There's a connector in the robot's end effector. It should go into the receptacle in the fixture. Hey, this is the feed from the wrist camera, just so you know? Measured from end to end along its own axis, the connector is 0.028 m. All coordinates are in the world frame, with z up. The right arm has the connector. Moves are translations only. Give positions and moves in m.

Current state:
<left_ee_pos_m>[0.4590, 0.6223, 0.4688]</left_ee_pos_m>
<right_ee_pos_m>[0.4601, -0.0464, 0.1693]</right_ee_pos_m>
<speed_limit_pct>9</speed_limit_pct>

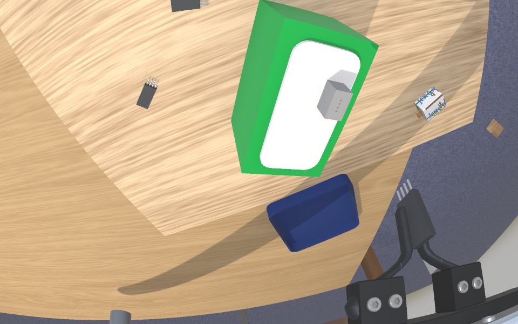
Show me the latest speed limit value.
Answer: 9%

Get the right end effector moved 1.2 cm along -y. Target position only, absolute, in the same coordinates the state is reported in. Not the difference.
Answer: [0.4601, -0.0584, 0.1693]

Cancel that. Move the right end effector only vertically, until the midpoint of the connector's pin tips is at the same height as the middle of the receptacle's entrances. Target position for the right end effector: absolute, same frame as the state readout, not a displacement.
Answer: [0.4601, -0.0464, 0.0991]
